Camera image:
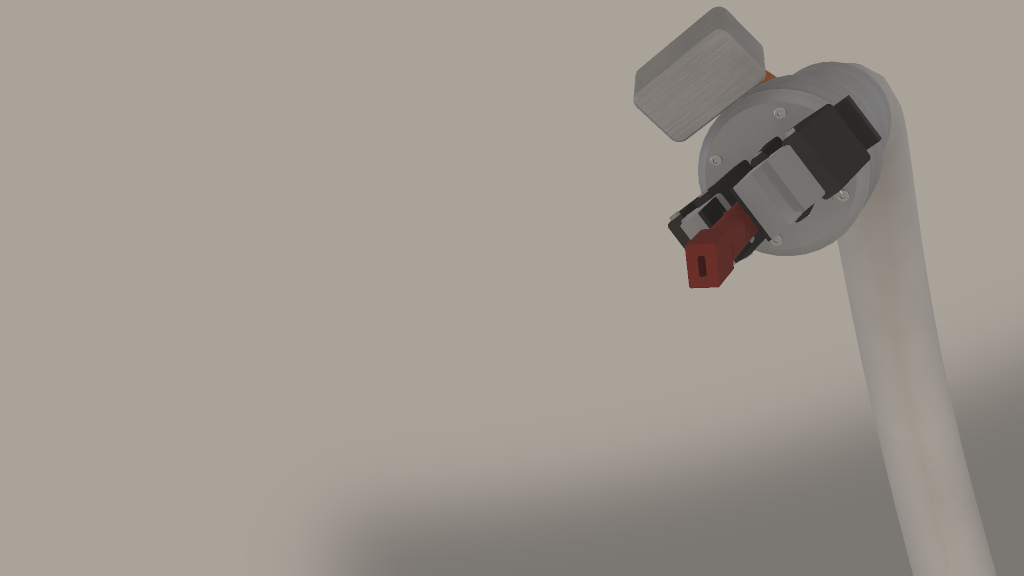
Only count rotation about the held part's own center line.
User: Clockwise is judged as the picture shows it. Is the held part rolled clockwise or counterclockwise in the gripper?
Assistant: Clockwise
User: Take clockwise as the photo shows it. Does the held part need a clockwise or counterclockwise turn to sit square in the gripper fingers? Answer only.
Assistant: Counterclockwise
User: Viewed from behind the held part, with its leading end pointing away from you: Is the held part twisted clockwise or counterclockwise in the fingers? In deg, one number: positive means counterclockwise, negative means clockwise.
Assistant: 32
